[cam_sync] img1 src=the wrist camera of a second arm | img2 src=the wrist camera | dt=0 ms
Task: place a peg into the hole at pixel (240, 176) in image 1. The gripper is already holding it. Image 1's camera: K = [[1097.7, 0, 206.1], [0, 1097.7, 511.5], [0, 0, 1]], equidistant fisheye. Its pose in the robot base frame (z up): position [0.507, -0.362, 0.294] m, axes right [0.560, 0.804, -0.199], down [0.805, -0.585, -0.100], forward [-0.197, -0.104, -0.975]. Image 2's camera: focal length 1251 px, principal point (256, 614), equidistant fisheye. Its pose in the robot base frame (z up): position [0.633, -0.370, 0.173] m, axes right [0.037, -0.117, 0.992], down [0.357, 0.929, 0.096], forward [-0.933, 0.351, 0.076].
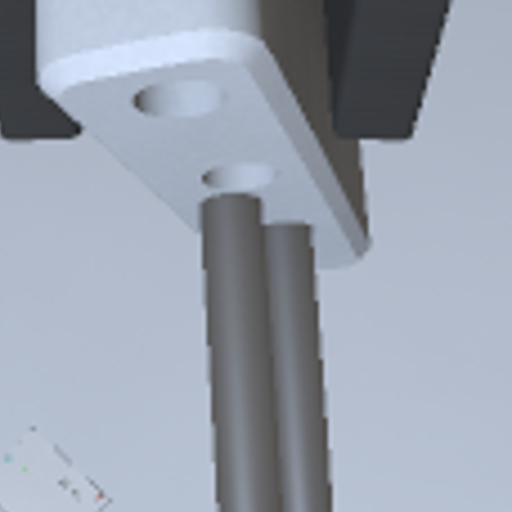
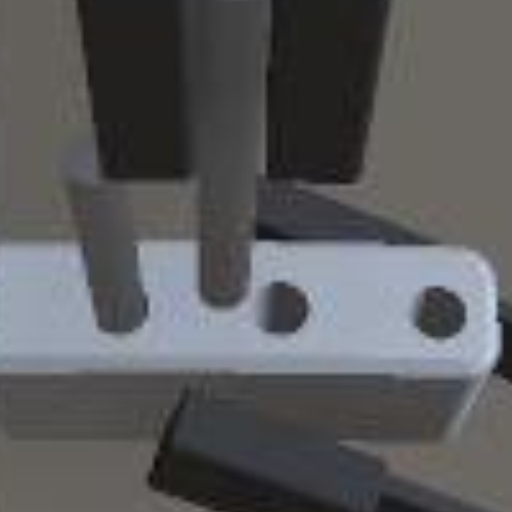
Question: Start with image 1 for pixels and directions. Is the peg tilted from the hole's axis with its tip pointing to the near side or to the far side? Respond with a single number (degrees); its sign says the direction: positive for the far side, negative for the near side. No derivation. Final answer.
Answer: 1

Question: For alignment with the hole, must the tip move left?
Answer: No

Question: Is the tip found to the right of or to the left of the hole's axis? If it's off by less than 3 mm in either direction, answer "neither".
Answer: neither

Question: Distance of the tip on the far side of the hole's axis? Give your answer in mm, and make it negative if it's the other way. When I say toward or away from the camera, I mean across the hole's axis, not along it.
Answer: 8.4
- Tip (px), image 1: (230, 203)
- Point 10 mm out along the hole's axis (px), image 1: (247, 265)
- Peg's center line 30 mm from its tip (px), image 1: (247, 462)
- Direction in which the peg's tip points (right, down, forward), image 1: [-0.06, -1.00, 0.06]
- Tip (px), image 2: (223, 287)
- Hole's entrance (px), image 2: (279, 308)
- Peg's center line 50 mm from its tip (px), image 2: (231, 79)
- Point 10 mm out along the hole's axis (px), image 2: (282, 276)
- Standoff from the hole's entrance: 0.2 mm
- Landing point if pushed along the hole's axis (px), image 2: (223, 287)
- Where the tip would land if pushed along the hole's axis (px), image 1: (230, 202)

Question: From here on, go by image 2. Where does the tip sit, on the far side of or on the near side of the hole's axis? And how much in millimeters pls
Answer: Far side, 2.8 mm
